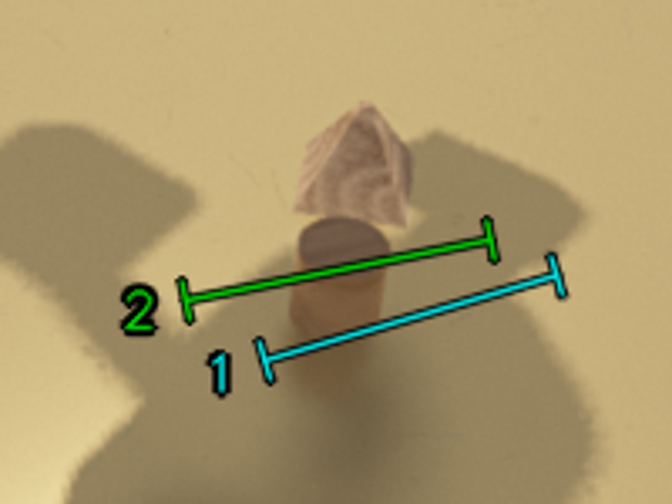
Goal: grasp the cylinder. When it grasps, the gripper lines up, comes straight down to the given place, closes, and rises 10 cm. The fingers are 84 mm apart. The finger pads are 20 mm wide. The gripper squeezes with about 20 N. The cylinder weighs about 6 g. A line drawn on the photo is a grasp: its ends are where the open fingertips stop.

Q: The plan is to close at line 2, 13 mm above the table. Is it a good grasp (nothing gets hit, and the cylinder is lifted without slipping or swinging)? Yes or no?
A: Yes
